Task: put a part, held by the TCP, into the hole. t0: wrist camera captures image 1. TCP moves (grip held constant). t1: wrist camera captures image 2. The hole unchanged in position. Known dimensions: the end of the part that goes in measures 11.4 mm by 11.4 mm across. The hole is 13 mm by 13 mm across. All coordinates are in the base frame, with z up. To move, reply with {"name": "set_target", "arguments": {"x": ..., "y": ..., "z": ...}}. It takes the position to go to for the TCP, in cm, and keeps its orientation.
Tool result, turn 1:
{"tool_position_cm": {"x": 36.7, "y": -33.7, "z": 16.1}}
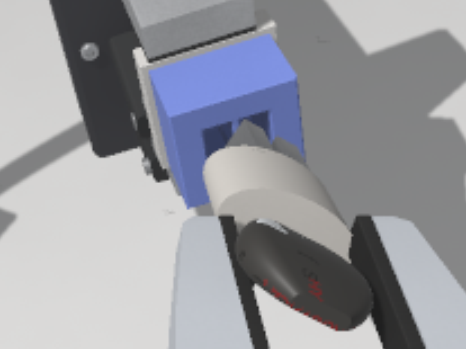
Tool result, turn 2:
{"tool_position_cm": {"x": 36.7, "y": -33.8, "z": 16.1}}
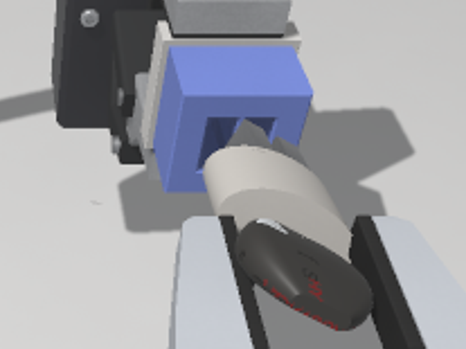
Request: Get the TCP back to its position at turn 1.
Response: {"name": "set_target", "arguments": {"x": 36.7, "y": -33.7, "z": 16.1}}
